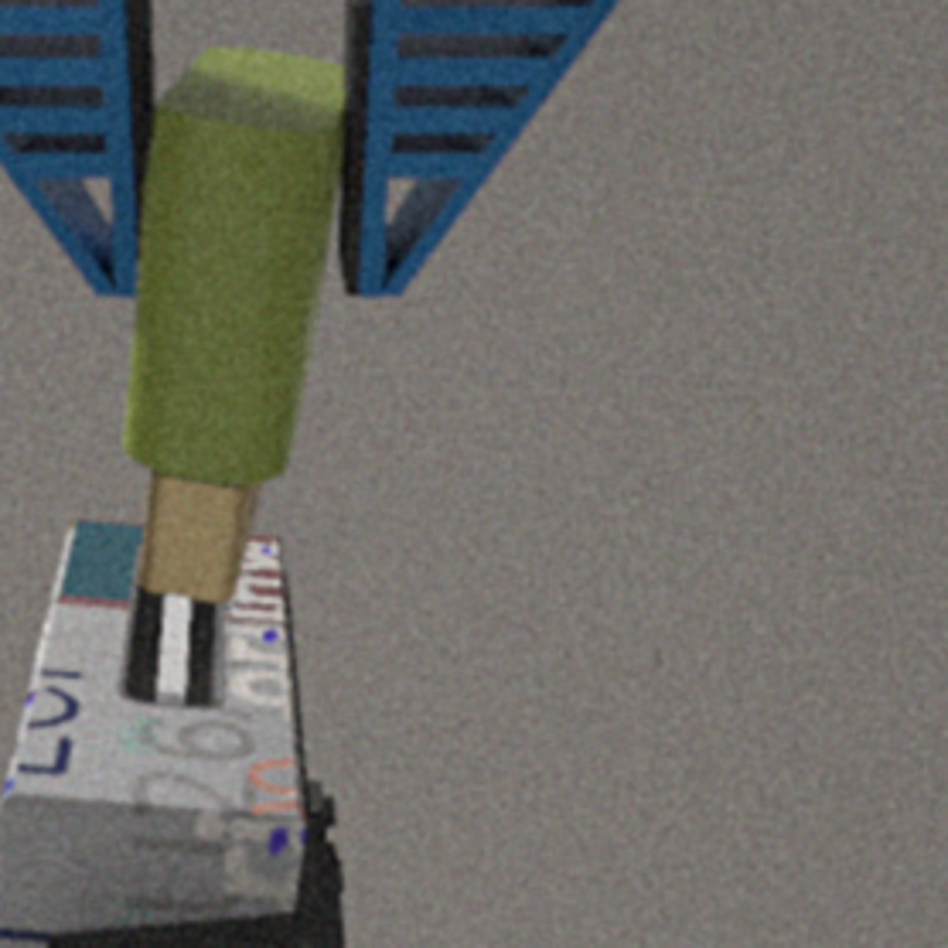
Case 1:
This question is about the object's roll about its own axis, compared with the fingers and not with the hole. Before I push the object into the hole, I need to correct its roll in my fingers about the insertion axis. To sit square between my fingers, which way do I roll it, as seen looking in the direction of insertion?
Counterclockwise

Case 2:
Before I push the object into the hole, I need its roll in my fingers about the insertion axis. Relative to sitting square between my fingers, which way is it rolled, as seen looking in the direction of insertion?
Clockwise

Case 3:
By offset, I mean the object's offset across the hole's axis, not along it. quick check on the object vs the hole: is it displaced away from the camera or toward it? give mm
toward the camera, 5.5 mm

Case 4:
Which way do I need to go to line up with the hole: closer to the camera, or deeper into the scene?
Deeper into the scene.

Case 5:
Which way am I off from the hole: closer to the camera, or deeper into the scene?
Closer to the camera.

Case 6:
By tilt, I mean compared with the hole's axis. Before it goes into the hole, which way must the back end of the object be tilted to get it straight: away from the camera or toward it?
The back end must be tilted 3° away from the camera.

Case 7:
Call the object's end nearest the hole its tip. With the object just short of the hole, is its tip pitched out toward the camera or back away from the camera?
Back away from the camera

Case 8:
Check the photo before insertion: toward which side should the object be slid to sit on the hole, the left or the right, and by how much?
The left, 2.2 mm

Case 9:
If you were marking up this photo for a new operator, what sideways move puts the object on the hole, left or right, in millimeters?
Left, 2.2 mm

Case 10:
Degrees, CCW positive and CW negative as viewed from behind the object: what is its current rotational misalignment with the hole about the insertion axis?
-7°
